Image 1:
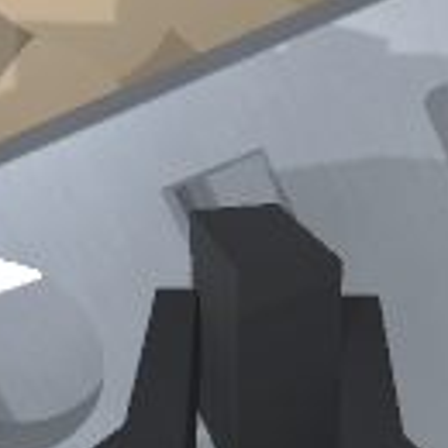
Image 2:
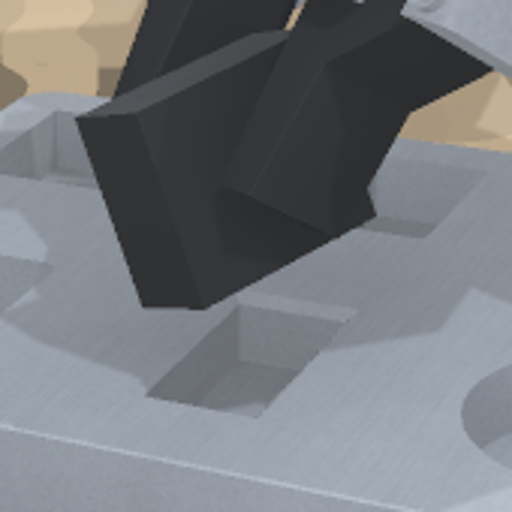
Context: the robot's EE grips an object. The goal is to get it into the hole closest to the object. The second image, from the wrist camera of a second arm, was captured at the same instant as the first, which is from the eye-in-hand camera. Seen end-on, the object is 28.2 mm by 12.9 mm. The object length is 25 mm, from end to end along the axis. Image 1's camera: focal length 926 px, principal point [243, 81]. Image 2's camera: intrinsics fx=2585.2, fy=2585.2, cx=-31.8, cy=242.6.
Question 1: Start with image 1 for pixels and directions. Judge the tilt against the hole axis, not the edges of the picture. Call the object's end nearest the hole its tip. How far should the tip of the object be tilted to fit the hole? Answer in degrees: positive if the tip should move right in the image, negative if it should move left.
+18°

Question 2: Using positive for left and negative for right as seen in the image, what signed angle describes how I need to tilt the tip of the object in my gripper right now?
-18°

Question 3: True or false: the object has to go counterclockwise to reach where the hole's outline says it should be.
True.

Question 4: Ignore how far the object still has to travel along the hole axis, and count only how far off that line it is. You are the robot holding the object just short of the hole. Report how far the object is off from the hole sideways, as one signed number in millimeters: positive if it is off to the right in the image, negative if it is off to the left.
-2.6 mm

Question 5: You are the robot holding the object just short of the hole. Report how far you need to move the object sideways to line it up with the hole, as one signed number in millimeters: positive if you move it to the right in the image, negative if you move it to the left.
+2.6 mm

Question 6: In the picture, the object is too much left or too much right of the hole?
Too much left

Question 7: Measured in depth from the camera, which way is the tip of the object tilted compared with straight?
Away from the camera

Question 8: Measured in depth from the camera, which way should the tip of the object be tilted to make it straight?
Toward the camera
